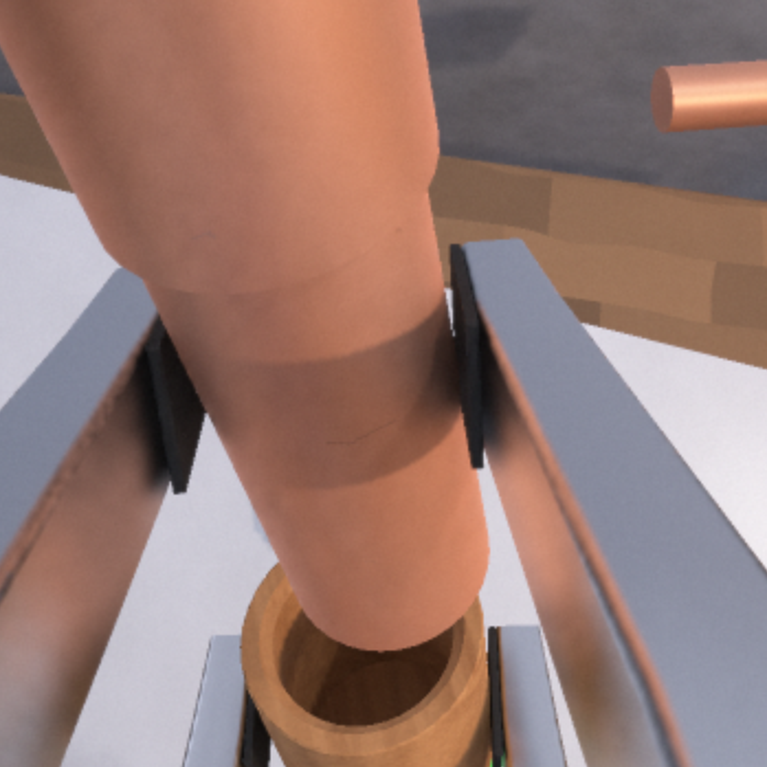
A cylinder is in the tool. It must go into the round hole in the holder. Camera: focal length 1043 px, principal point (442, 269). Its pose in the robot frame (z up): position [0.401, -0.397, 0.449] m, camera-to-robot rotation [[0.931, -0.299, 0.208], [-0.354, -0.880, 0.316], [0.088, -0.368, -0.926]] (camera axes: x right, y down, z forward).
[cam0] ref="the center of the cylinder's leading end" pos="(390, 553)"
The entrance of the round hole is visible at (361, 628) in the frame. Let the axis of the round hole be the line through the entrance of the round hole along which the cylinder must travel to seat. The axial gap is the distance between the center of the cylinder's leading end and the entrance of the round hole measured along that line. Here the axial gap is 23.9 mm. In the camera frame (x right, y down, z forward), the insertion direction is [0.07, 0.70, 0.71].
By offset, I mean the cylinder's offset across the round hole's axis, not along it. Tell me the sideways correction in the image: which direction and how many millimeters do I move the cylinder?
Left, 7 mm

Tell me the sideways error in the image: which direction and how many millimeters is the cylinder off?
Right, 7 mm

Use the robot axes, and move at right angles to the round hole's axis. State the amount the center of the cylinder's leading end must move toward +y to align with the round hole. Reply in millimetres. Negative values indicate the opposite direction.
2

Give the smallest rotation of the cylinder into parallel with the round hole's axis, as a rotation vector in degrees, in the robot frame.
[0, 3, -1]

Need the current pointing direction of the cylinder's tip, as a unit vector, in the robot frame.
[0.06, -0.42, -0.91]

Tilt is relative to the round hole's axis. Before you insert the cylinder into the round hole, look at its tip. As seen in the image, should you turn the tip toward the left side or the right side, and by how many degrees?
The left side, 3 degrees

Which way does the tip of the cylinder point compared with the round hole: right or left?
Right

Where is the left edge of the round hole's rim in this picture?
(271, 653)

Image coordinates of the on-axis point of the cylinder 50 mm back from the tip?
(327, 357)

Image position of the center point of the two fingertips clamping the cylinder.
(327, 320)

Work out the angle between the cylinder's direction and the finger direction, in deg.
68°

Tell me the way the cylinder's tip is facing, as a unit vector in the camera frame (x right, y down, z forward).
[0.12, 0.68, 0.72]

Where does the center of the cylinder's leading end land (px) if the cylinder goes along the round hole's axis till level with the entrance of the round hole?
(404, 623)
